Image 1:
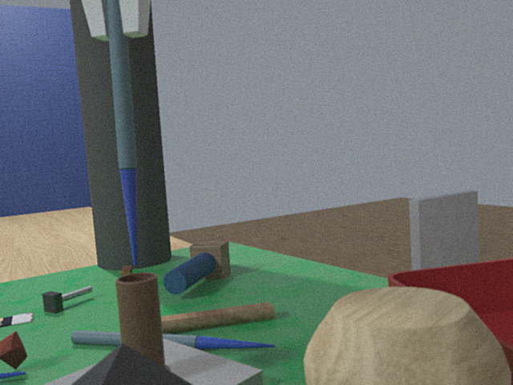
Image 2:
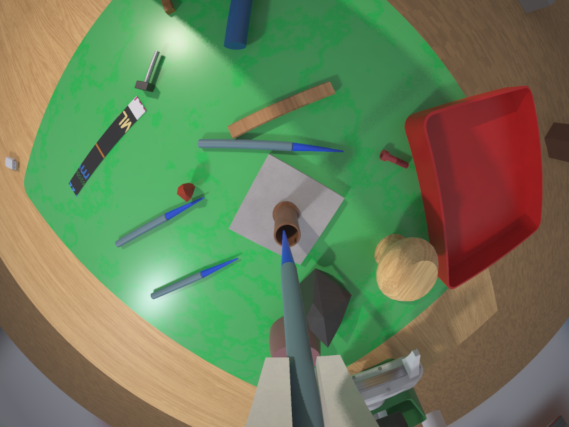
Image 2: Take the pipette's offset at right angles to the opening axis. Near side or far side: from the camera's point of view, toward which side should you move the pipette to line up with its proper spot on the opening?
Far side
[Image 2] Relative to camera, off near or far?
Near
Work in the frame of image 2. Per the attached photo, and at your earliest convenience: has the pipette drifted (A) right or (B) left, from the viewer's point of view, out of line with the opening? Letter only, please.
B
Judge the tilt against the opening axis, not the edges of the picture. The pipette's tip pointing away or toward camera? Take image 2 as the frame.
toward
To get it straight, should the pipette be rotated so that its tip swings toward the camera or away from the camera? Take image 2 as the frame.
Away from the camera
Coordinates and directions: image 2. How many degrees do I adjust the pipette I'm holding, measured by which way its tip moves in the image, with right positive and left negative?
2°
